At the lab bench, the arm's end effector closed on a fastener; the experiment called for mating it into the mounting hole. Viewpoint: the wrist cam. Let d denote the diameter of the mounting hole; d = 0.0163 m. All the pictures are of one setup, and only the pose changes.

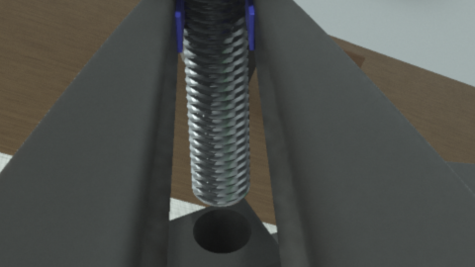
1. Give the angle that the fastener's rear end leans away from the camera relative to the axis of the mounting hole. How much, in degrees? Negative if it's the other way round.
0.0
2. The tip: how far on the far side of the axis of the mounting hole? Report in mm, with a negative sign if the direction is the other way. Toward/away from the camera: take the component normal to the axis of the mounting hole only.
0.0
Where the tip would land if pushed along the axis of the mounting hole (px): (222, 230)
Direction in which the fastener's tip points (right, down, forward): [0.04, 0.91, 0.41]

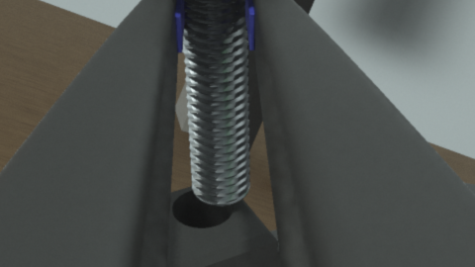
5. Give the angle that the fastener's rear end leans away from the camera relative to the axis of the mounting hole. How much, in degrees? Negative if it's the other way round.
-6.6
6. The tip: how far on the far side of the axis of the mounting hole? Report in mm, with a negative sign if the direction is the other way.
3.5
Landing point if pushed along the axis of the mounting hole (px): (221, 198)
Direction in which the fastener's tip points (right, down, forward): [0.04, 0.91, 0.41]

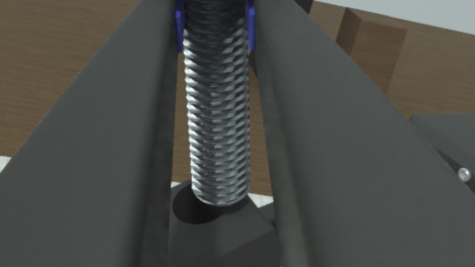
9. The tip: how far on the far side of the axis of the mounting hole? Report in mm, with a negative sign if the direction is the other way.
-0.9
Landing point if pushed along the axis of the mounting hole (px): (223, 198)
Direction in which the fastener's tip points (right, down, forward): [0.04, 0.91, 0.41]

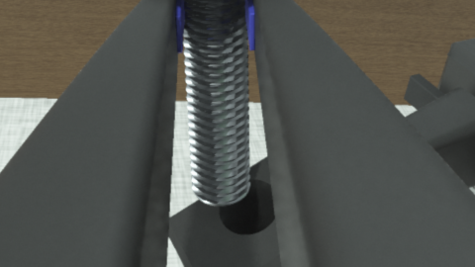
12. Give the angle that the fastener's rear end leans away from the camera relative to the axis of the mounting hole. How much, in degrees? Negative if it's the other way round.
8.3
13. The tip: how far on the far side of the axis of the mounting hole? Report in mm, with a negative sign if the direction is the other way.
7.1
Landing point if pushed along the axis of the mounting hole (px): (223, 193)
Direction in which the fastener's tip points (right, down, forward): [0.04, 0.91, 0.41]

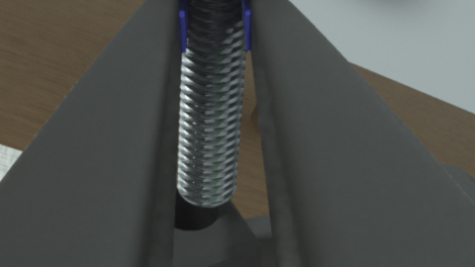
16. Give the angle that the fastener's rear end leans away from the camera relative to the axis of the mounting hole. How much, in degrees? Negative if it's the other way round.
0.1
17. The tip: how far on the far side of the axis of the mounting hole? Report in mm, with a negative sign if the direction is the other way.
1.3
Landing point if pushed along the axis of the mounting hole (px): (205, 204)
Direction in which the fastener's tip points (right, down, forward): [-0.04, 0.92, 0.40]

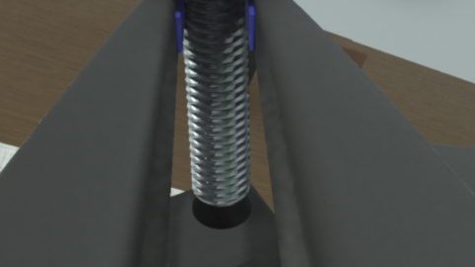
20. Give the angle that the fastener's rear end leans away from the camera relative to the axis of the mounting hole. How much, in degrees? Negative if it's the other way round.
0.0
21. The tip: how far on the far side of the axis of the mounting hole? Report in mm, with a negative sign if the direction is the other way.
0.0
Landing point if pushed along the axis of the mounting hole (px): (221, 206)
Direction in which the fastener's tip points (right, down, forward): [0.04, 0.91, 0.41]

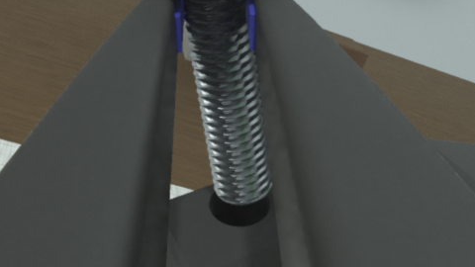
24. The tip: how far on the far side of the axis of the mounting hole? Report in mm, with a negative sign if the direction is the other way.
2.8
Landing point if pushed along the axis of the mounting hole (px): (243, 196)
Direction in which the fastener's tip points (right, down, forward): [0.14, 0.90, 0.40]

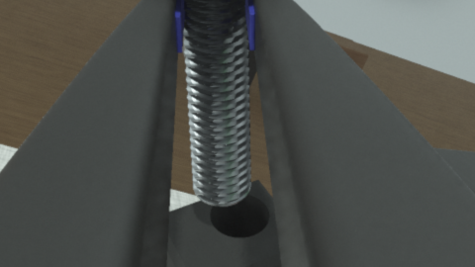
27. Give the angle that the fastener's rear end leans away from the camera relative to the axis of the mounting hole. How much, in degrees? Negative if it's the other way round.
0.0
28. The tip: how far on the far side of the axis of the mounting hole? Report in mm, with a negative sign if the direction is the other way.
0.2
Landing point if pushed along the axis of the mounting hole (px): (223, 214)
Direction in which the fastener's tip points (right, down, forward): [0.04, 0.91, 0.41]
